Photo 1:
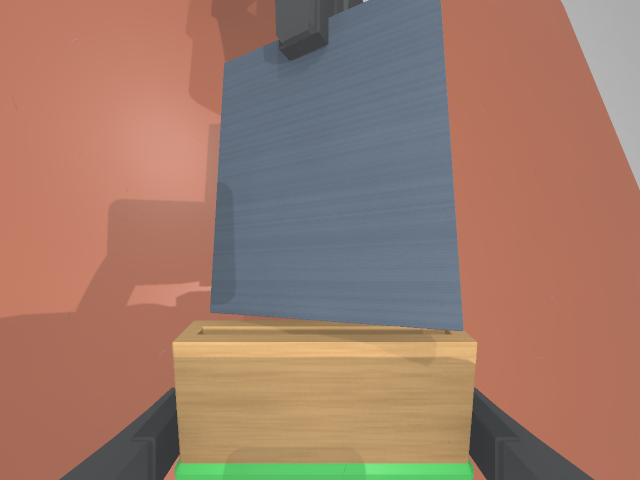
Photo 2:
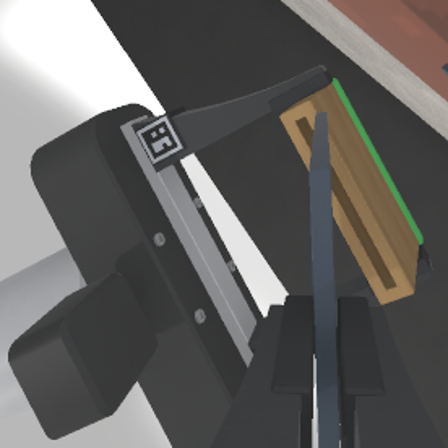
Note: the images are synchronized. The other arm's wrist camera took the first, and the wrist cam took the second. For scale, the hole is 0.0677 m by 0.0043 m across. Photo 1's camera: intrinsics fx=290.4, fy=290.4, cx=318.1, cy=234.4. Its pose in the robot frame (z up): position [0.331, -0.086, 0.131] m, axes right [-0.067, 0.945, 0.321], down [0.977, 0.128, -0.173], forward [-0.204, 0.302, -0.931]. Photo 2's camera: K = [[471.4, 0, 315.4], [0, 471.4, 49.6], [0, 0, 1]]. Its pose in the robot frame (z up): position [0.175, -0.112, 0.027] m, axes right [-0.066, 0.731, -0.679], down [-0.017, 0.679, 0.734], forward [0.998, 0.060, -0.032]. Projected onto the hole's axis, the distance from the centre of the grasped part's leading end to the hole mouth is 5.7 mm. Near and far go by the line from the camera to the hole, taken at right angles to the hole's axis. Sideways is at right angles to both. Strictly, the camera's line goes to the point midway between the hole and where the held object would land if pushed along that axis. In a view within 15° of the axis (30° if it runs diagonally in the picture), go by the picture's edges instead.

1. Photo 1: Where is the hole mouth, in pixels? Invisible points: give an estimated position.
(324, 330)

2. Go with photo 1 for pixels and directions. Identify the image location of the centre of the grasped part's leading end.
(313, 319)

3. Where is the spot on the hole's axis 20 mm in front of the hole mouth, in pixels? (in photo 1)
(324, 258)

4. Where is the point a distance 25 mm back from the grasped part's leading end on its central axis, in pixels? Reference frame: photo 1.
(314, 221)

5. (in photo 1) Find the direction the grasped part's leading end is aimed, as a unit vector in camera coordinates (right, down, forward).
[0.00, 0.99, -0.15]

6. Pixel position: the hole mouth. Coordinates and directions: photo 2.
(345, 203)

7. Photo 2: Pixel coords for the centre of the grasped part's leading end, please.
(324, 209)

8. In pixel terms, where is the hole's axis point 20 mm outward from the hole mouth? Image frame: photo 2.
(332, 230)

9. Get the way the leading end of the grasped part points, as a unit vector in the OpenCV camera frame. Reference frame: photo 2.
[0.01, 0.01, 1.00]

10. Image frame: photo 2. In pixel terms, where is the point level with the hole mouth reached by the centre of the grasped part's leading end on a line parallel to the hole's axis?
(328, 202)

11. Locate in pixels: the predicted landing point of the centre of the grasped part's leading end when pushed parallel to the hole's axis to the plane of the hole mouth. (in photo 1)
(313, 340)

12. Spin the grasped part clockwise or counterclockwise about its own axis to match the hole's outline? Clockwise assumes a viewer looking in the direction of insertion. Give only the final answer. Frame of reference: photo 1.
Counterclockwise

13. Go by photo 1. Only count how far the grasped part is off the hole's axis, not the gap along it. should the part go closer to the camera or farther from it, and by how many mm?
farther from the camera, 5.7 mm

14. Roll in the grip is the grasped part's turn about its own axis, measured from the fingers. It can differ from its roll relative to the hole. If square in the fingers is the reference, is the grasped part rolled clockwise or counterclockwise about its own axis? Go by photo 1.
Counterclockwise

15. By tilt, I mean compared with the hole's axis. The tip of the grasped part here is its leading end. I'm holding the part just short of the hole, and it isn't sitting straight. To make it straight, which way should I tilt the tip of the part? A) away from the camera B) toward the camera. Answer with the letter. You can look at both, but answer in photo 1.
A

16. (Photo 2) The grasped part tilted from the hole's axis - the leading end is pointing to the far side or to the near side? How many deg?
13 degrees to the far side

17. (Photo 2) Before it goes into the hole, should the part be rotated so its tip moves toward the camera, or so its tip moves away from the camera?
It should be rotated so its tip moves toward the camera.
